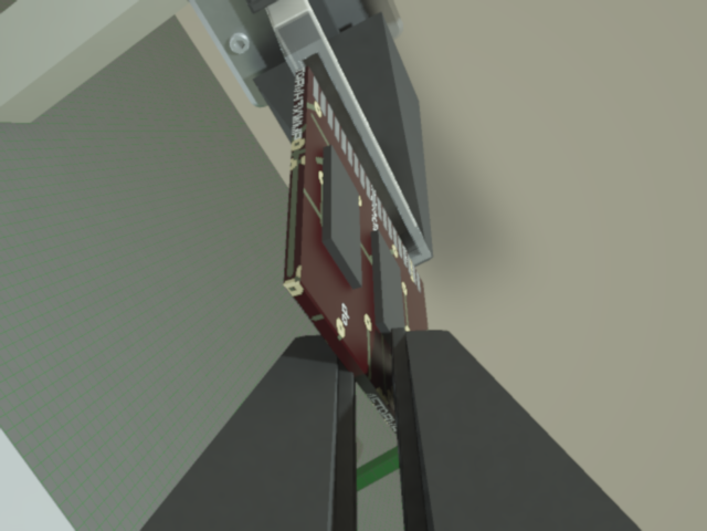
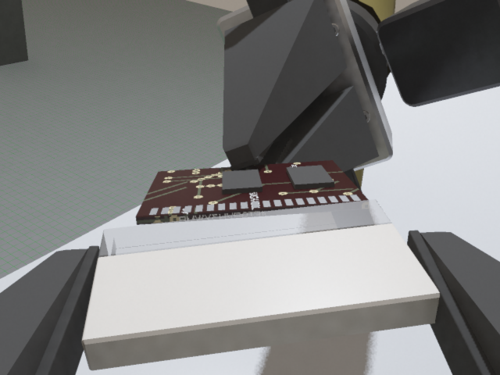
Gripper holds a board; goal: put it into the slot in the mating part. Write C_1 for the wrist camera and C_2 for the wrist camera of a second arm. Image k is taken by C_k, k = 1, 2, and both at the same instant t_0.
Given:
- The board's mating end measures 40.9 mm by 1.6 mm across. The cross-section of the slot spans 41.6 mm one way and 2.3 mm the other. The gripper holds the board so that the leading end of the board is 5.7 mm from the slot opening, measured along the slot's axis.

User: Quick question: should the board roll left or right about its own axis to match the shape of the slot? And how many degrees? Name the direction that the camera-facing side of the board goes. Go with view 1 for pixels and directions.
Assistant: right, 0.6°
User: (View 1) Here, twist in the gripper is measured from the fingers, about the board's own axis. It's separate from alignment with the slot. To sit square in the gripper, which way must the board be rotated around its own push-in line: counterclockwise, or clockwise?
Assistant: It must be rotated clockwise, by 19.9 degrees.
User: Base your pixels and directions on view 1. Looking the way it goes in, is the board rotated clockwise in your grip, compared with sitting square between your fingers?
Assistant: No
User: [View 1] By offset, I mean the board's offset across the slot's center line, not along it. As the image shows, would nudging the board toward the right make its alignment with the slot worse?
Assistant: No
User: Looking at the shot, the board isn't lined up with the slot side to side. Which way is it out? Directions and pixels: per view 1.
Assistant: Left
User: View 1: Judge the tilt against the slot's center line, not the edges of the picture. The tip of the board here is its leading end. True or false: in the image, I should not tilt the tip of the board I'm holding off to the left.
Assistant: False
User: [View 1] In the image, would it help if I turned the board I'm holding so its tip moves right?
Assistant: No
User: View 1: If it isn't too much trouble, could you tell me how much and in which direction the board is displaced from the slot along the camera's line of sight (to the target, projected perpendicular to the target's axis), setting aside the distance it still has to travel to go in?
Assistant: 2.2 mm toward the camera
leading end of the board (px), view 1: (368, 191)
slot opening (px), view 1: (369, 172)
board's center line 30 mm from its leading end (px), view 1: (378, 382)
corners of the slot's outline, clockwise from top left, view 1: (300, 61), (317, 52), (421, 255), (408, 261)
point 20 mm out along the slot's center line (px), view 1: (415, 274)
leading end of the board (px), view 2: (253, 212)
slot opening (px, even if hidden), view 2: (244, 227)
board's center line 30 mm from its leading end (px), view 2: (246, 171)
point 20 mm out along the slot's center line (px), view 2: (231, 171)
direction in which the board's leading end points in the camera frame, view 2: [0.06, 0.28, -0.96]
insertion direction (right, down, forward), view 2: [0.14, 0.49, -0.86]
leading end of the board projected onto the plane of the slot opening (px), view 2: (258, 230)
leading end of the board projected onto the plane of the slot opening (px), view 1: (357, 165)
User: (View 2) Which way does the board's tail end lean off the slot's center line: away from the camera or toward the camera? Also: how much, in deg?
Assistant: away, 14.0°
